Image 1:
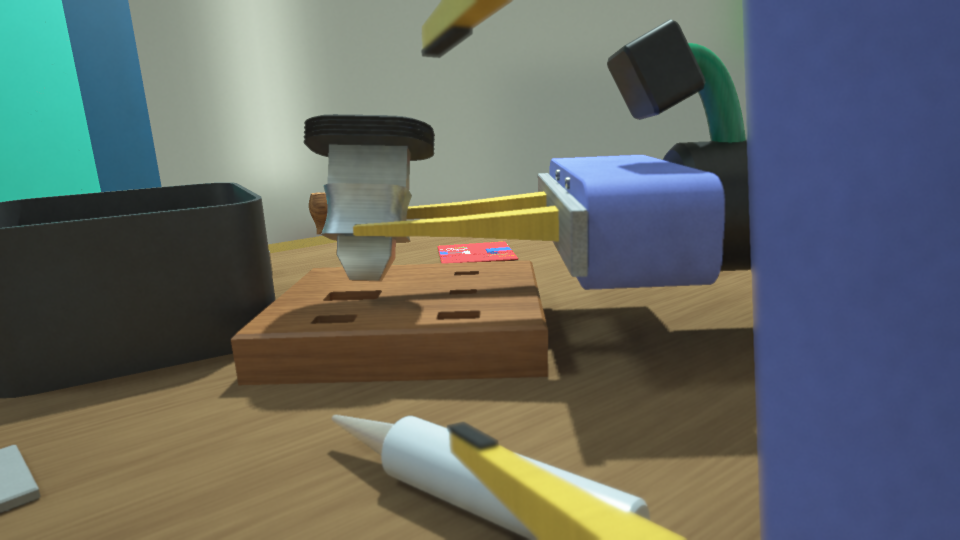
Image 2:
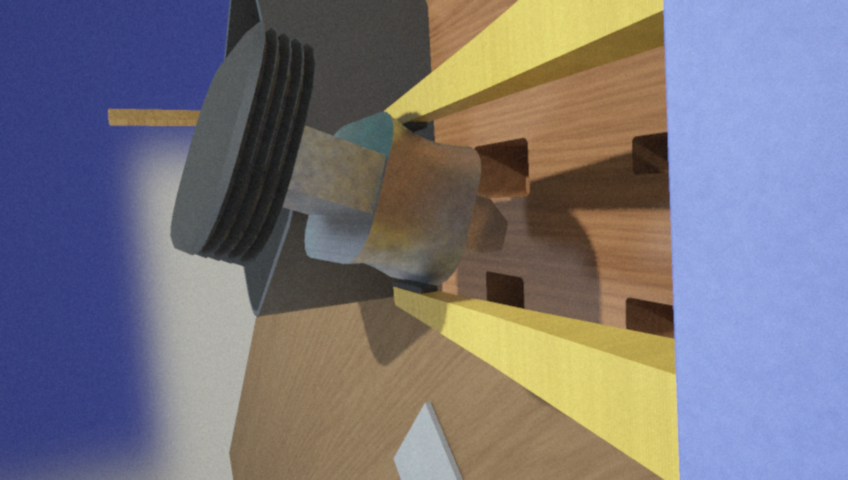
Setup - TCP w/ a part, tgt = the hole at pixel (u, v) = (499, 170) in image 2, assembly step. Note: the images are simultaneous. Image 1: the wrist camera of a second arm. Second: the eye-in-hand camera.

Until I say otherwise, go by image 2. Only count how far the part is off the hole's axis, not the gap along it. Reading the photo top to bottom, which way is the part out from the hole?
Toward the bottom
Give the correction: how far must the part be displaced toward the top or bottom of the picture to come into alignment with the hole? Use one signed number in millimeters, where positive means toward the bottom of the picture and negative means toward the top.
-17.0 mm
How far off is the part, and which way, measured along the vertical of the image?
17.0 mm toward the bottom
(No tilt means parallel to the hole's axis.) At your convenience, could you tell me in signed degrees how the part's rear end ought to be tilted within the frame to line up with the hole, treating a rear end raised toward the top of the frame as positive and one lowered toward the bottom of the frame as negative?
-19.0°
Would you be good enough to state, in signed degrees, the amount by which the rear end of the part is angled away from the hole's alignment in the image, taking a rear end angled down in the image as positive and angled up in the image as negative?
-19.0°
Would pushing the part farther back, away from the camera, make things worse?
No
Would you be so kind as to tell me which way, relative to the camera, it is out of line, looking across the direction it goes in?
Toward the camera
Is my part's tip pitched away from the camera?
Yes.
